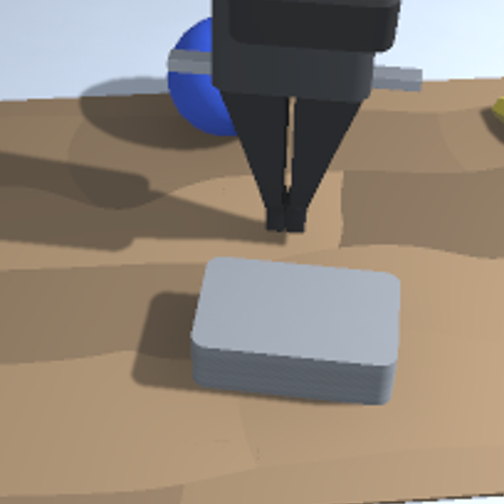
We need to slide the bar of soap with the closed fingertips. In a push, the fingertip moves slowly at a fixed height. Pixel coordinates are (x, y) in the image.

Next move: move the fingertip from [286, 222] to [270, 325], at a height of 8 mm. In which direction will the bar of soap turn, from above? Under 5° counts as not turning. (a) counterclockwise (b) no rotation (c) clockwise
a
